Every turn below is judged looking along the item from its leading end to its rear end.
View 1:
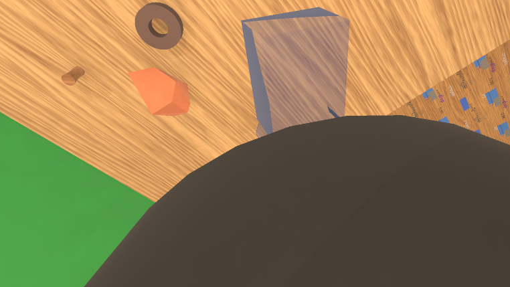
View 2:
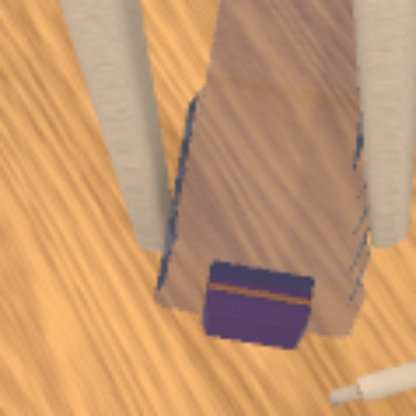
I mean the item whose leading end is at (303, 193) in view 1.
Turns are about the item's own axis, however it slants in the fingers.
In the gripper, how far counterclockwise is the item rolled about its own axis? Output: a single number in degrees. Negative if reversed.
-19
